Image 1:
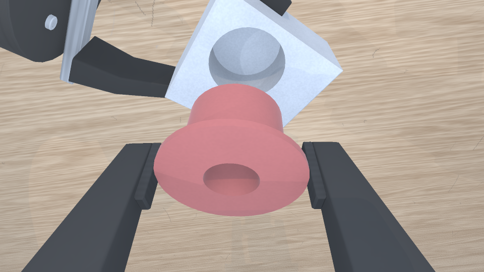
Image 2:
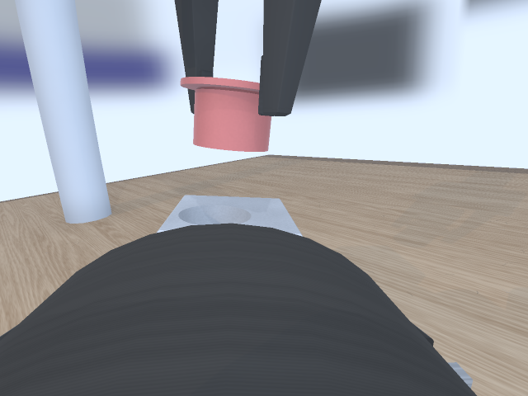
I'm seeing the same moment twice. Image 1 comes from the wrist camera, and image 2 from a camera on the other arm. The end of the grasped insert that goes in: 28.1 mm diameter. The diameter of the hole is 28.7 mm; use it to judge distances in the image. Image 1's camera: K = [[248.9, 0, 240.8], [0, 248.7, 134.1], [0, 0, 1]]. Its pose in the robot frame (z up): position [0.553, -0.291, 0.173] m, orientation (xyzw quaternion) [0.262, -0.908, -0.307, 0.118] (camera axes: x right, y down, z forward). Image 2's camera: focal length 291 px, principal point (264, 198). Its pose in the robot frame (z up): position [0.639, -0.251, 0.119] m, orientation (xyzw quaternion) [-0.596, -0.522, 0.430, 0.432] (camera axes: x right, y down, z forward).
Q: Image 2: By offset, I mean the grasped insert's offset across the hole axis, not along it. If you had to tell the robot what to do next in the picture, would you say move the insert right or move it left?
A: I'd say move it left.
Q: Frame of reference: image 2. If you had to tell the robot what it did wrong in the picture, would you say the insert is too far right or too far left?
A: I'd say it's too far right.
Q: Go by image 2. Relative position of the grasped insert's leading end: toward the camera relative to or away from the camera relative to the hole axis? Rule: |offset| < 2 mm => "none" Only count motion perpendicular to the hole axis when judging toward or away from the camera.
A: none
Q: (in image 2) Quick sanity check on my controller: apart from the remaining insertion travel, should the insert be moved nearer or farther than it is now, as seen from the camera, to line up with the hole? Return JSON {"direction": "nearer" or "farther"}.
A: {"direction": "farther"}
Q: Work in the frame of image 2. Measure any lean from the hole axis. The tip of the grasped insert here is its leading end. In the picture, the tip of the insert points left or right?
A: left
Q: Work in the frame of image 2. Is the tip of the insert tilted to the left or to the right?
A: The tip is tilted to the left.
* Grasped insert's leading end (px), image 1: (236, 122)
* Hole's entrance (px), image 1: (246, 65)
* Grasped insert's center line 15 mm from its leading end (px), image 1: (233, 160)
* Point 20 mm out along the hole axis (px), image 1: (247, 97)
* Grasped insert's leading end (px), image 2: (231, 146)
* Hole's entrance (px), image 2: (215, 214)
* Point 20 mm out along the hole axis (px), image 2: (216, 164)
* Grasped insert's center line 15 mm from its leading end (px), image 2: (234, 105)
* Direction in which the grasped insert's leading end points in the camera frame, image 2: [-0.10, 0.96, 0.25]
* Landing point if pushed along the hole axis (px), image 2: (228, 215)
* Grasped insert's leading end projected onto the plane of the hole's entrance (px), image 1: (237, 75)
